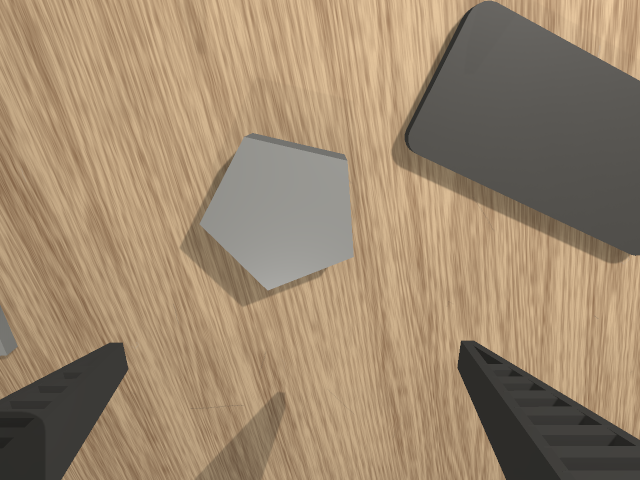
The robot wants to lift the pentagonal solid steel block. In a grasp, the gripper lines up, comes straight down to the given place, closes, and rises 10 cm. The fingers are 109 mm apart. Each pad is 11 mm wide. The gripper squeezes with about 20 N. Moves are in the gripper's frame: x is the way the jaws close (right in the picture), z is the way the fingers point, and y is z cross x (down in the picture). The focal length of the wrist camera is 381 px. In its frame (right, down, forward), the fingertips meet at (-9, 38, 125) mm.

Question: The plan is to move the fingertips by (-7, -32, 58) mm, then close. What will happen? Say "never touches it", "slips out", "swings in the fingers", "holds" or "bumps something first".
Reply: never touches it
